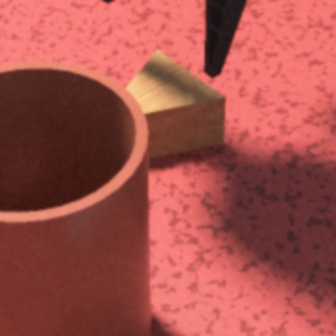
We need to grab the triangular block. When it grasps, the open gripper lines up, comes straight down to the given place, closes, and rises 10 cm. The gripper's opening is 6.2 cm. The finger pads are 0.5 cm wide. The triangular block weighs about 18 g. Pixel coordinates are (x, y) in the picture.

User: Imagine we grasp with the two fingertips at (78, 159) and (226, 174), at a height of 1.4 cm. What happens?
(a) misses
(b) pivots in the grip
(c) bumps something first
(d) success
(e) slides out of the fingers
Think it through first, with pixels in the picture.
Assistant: Way in: clear.
Between the pads: nothing. They close 0.9 cm to the side of it.
Answer: a
